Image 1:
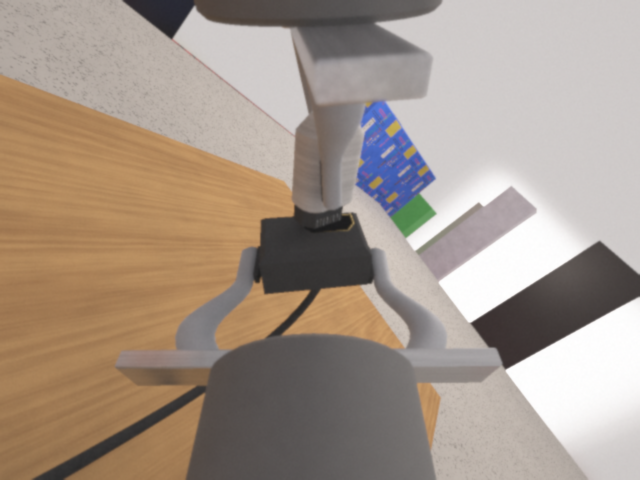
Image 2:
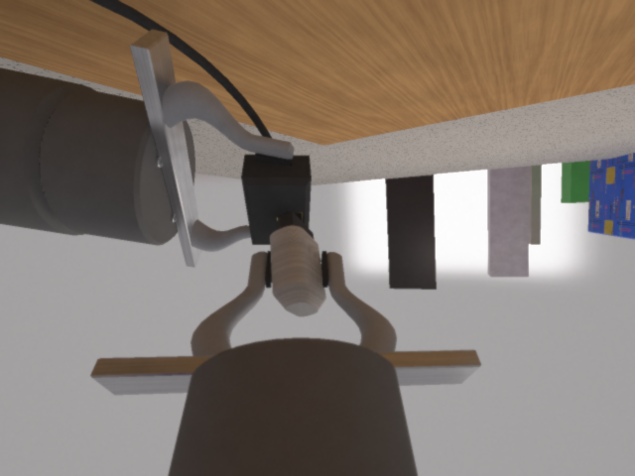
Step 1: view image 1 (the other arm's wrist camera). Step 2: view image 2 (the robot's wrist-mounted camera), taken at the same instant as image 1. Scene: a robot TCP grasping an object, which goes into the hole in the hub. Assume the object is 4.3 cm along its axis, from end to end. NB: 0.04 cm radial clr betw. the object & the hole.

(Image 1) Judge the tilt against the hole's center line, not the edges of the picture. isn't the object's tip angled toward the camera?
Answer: yes

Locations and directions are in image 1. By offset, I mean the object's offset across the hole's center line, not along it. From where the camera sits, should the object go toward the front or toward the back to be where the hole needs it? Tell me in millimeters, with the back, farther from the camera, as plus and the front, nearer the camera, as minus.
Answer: -1.2 mm

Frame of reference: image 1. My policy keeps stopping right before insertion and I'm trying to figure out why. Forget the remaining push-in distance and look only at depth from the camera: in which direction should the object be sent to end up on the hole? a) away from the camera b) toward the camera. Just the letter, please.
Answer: b

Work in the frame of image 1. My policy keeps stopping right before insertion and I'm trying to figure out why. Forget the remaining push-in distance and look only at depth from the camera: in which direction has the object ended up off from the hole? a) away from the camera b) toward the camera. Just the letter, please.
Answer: a

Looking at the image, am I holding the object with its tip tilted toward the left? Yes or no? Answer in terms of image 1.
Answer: Yes

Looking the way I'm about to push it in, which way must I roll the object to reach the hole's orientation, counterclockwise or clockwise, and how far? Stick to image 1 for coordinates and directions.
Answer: Clockwise, 31°.

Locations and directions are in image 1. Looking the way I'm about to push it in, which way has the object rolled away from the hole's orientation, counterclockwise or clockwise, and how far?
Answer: Counterclockwise, 31°.

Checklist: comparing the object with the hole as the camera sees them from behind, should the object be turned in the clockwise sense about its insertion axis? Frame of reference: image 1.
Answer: Yes

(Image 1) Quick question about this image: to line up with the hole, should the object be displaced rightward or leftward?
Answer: It should be displaced rightward.

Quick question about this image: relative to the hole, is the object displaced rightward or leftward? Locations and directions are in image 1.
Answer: It's displaced leftward.
